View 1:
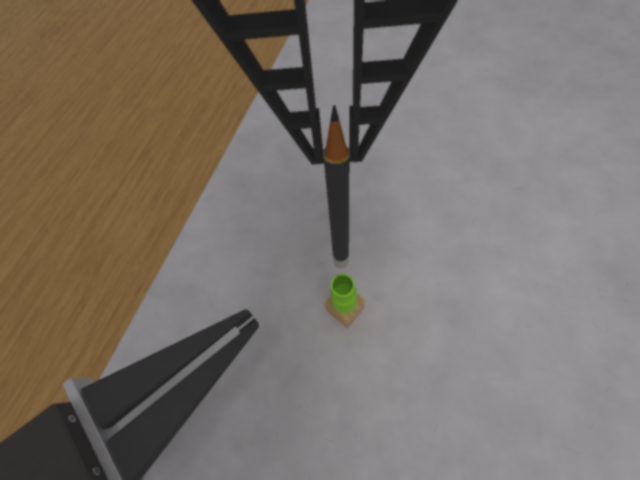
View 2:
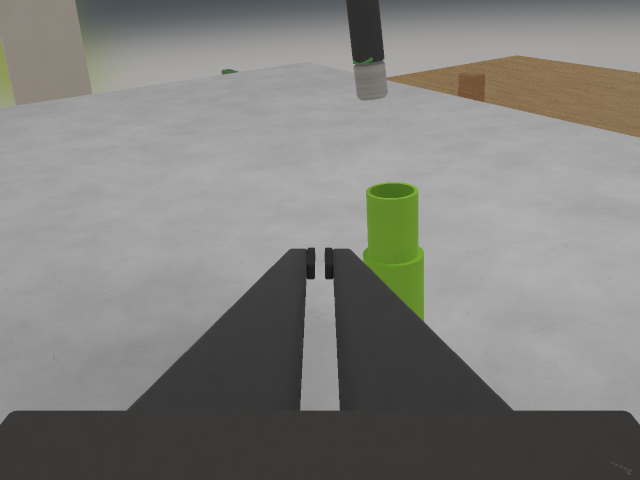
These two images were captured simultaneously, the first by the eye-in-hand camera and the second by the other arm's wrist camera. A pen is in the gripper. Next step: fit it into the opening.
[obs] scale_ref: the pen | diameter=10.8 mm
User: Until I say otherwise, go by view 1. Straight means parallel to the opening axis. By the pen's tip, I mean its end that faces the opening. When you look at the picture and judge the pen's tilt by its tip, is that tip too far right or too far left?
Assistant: The tip is too far left.
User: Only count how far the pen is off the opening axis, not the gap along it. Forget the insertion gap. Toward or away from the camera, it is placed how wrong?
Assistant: Too far away from the camera
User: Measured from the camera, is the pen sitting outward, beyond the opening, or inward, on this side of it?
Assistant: Outward
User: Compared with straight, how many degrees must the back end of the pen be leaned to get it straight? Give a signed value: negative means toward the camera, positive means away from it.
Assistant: -6°
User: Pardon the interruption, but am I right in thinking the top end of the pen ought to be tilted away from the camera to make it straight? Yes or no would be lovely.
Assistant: No
